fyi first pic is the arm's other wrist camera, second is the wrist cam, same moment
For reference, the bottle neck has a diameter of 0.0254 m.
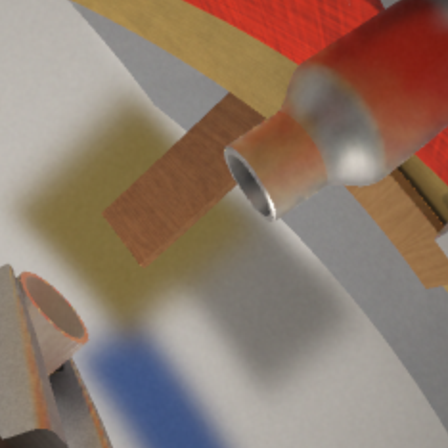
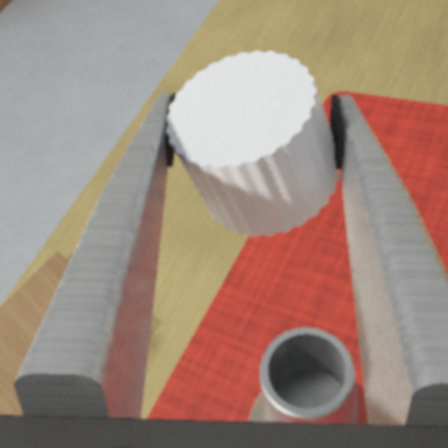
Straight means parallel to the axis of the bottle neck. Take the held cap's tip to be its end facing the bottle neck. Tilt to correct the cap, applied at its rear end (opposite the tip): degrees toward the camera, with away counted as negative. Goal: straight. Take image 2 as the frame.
-3.6°
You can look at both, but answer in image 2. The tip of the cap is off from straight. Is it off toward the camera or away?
away
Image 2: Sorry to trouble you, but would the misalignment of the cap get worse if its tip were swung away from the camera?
Yes
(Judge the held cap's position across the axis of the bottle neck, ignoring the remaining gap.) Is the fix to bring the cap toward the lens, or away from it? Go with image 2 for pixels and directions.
Toward the lens, 5.7 mm.
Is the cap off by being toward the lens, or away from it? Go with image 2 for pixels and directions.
Away from the lens, 5.7 mm.
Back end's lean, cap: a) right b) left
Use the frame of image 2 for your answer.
b
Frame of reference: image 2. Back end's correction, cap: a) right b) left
a
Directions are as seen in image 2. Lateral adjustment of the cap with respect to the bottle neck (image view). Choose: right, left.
Right
